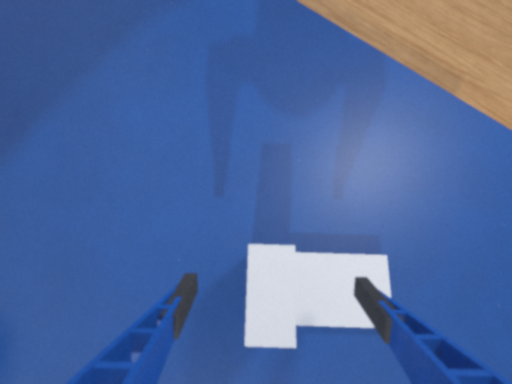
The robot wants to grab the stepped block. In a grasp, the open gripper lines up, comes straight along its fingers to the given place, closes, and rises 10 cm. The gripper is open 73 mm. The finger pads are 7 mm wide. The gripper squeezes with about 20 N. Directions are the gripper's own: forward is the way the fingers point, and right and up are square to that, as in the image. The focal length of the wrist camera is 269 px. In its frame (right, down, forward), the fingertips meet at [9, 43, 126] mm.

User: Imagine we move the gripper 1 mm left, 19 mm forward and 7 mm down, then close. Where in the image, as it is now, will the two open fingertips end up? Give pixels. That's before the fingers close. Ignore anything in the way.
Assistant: [203, 276] and [338, 279]

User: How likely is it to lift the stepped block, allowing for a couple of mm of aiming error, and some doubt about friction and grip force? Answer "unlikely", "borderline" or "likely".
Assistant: likely

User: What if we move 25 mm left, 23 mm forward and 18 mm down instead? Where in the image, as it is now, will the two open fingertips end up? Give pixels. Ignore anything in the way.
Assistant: [163, 290] and [292, 293]

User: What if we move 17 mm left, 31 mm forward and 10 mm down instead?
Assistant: [180, 272] and [304, 275]
